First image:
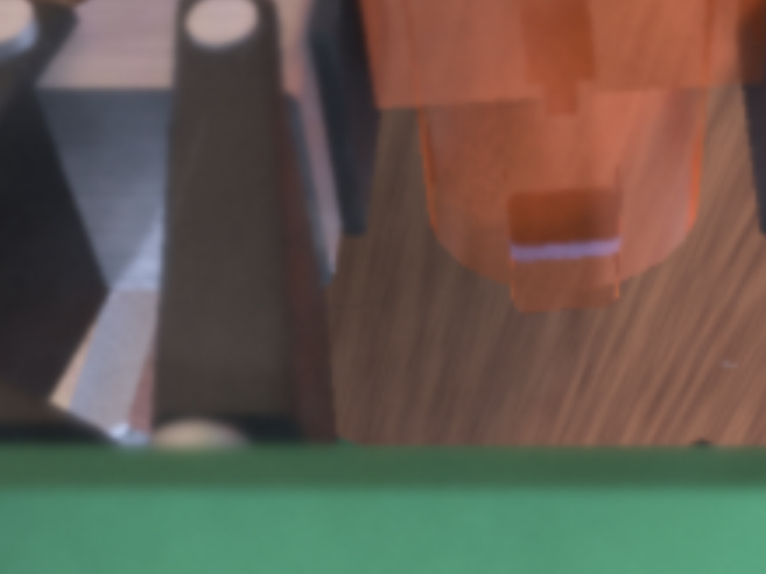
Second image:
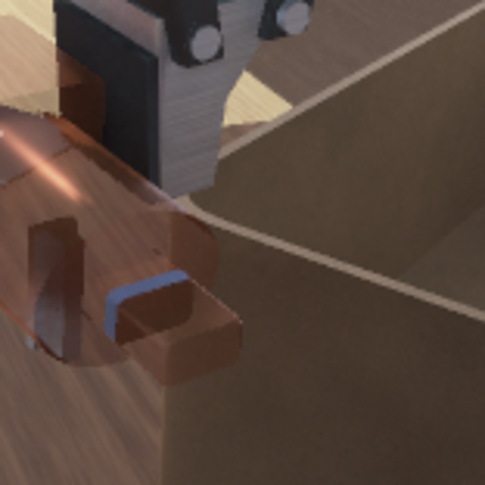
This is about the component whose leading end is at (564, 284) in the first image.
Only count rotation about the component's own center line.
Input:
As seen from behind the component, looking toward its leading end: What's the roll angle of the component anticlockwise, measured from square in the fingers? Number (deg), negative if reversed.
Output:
5

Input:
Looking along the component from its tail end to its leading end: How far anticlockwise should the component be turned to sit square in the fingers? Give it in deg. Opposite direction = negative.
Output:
-5
